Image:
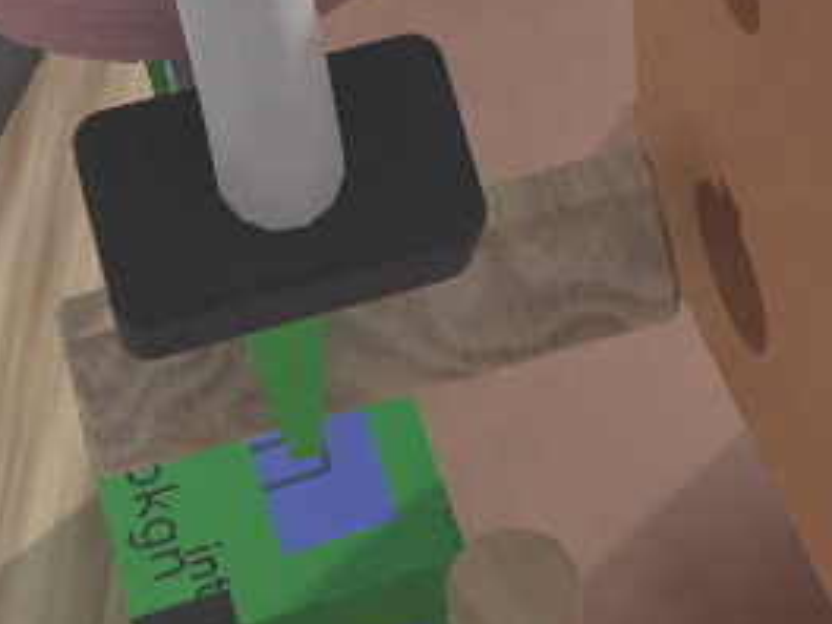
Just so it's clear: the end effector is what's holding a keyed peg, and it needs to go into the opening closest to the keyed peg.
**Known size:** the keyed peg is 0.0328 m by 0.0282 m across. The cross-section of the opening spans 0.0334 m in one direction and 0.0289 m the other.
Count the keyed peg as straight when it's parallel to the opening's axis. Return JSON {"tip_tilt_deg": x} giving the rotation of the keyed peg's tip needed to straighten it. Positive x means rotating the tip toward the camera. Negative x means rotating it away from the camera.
{"tip_tilt_deg": -2}
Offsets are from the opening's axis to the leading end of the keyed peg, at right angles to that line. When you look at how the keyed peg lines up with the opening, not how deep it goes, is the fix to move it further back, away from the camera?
No
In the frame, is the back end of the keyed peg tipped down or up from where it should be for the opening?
up
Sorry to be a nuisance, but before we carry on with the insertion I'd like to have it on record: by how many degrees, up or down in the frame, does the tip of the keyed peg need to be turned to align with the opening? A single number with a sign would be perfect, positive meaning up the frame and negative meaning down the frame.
+3°
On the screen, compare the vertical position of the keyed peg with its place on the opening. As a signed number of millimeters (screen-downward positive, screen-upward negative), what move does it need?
+8.9 mm
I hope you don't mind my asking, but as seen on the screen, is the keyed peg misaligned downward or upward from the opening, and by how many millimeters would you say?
Upward, 8.9 mm
